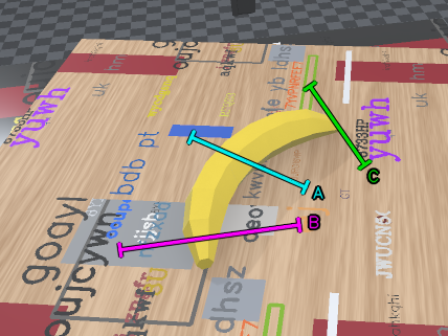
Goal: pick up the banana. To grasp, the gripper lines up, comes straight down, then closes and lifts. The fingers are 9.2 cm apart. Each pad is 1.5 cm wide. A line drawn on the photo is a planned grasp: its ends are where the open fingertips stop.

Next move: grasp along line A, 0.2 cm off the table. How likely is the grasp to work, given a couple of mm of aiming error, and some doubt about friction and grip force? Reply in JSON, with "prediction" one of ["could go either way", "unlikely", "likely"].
{"prediction": "likely"}
